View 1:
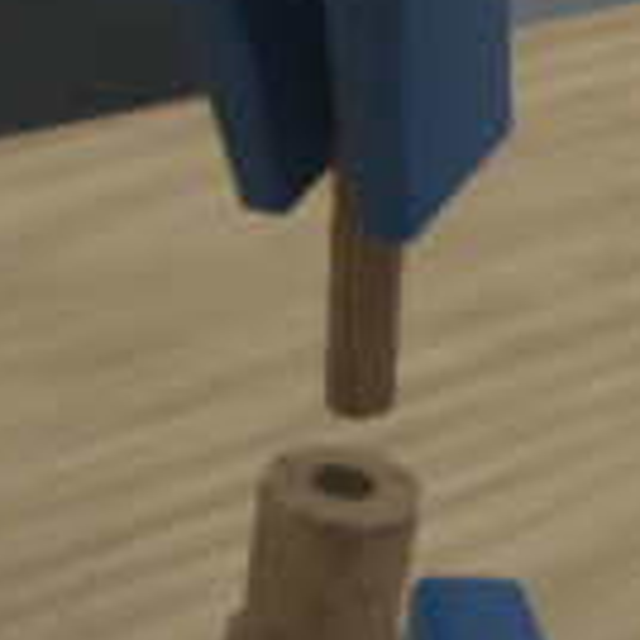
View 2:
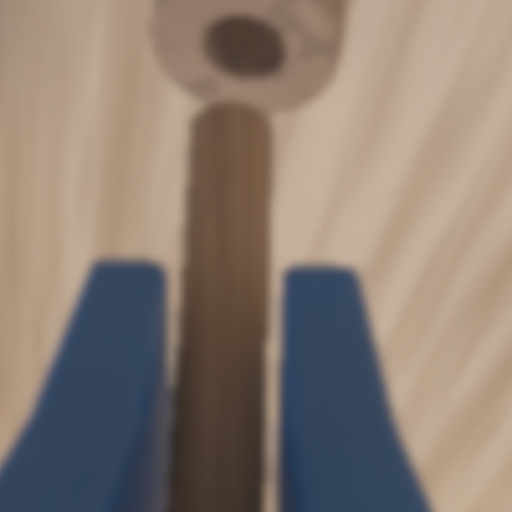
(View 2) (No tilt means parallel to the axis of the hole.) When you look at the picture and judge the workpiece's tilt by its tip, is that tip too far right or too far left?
The tip is too far left.
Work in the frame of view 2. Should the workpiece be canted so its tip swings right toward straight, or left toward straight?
Right
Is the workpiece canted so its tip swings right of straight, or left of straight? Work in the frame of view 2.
Left
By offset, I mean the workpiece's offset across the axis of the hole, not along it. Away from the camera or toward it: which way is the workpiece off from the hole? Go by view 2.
away
